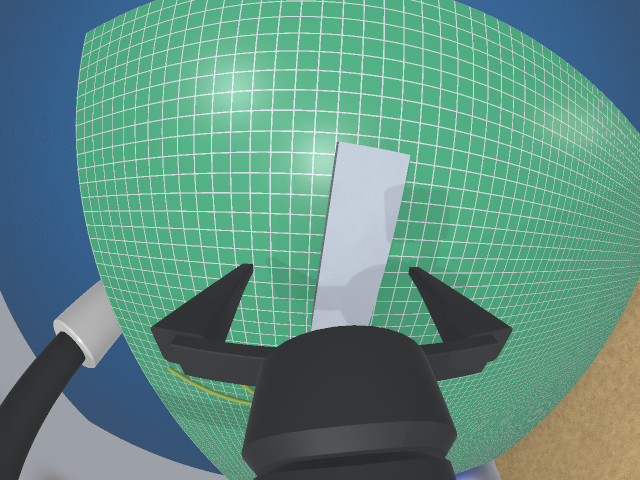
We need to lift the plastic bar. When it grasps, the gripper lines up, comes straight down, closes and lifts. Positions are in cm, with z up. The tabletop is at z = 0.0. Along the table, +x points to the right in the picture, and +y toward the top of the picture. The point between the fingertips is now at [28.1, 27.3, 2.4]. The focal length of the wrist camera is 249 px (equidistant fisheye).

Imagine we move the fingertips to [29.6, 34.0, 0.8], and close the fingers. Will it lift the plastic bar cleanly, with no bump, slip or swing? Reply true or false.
true
